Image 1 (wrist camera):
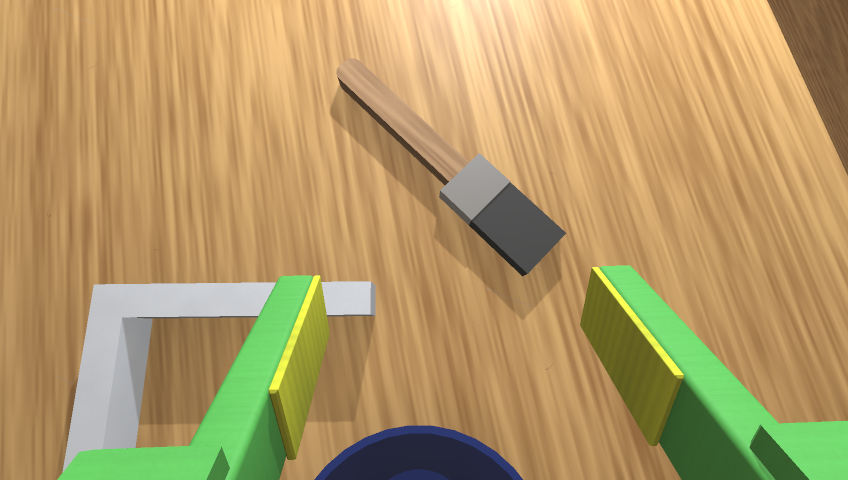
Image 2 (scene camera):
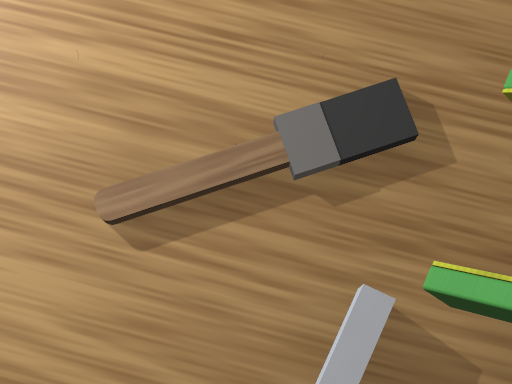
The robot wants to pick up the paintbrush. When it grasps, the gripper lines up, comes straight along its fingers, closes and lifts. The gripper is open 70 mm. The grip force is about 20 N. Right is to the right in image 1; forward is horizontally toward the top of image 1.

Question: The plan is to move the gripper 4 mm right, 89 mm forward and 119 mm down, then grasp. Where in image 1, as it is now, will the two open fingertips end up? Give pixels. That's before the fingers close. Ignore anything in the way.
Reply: (384, 168) and (499, 165)

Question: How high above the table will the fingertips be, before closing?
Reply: 13 mm

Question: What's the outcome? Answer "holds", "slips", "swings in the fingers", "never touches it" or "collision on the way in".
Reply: collision on the way in

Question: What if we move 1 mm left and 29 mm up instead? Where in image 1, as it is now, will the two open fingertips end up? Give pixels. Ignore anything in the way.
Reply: (284, 294) and (637, 283)

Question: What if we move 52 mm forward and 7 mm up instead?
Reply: (329, 112) and (579, 106)

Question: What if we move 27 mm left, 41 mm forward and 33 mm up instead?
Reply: (166, 98) and (502, 90)

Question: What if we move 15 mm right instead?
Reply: (382, 305) and (640, 296)

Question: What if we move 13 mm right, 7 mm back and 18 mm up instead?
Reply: (362, 331) and (677, 321)

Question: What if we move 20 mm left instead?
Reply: (249, 305) and (510, 296)

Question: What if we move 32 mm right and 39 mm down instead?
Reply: (439, 312) and (629, 306)
